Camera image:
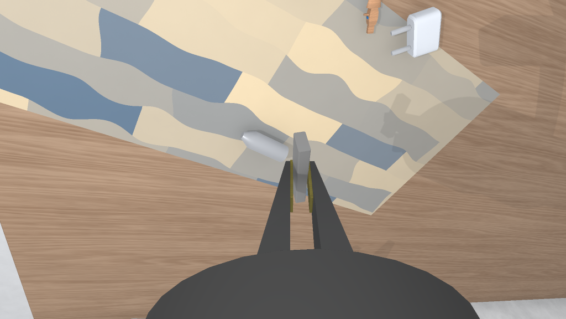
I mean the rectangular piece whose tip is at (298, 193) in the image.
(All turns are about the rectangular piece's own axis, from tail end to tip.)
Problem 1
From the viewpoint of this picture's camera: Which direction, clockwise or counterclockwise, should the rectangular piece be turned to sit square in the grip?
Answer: clockwise

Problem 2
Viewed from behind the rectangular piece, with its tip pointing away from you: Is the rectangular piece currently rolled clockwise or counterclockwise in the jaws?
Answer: counterclockwise

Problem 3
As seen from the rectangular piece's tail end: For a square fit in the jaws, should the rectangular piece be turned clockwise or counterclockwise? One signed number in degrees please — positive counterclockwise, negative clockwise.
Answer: -12

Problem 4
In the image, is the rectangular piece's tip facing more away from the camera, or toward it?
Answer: away
